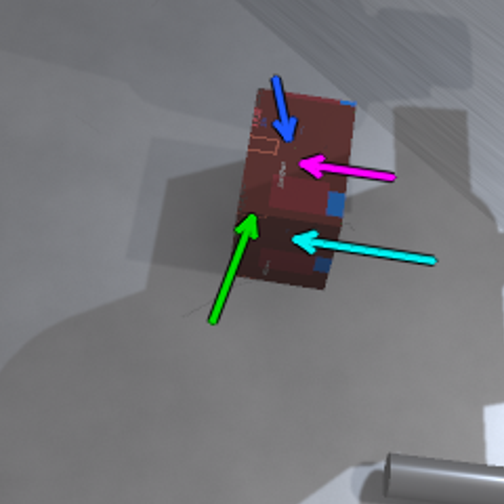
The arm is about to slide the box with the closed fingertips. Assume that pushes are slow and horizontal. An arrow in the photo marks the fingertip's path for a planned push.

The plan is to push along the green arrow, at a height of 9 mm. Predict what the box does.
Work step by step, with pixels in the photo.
The push goes from [212, 321] to [252, 217].
In the photo, it goes mostly up.
The center of mass is at [291, 190]. Projected to the push's height, it's at [287, 212].
The push's line passes left of the center of mass.
Pushing up, left of the center of mass, turns it clockwise.
Answer: It slides, and turns clockwise by about 30° (seen from above).
